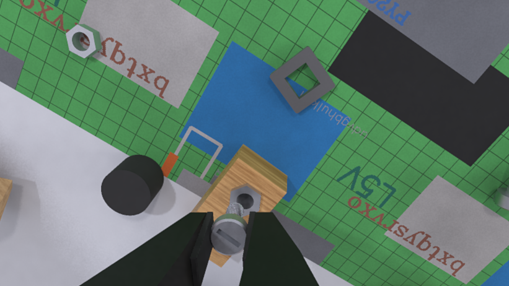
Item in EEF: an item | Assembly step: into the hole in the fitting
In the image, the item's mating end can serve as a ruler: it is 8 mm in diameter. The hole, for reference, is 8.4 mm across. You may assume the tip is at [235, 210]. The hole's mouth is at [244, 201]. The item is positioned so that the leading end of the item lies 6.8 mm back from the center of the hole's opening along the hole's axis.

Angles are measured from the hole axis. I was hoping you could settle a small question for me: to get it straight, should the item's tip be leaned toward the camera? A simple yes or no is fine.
Yes

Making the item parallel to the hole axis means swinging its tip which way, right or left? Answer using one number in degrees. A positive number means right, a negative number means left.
0.9
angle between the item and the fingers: 7.8°
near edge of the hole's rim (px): [247, 193]
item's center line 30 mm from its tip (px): [229, 235]
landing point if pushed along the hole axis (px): [237, 203]
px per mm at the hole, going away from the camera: 1.9

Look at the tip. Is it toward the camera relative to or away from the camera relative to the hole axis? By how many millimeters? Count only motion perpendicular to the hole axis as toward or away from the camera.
away, 2.3 mm
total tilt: 9.4°
